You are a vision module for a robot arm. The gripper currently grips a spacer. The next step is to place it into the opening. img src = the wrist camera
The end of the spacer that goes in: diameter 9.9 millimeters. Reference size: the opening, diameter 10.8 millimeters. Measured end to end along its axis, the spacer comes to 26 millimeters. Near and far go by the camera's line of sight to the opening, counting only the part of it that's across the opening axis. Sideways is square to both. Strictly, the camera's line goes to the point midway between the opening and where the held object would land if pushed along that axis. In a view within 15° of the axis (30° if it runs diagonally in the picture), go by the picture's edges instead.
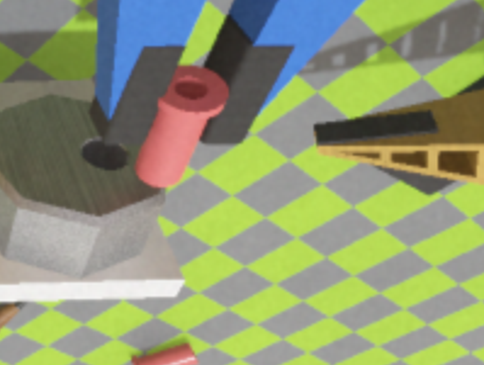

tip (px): (158,169)
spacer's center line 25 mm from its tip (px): (190,89)
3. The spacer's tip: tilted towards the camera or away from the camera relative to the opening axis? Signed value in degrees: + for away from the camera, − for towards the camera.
8
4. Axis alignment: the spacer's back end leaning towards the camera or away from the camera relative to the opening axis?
towards
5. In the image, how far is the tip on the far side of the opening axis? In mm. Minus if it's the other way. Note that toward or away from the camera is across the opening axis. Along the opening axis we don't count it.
-5.5
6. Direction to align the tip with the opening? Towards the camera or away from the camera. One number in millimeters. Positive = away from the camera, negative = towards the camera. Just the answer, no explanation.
5.5
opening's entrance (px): (105,153)
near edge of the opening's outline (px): (99,167)
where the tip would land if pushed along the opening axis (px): (152,185)
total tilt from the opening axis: 8°
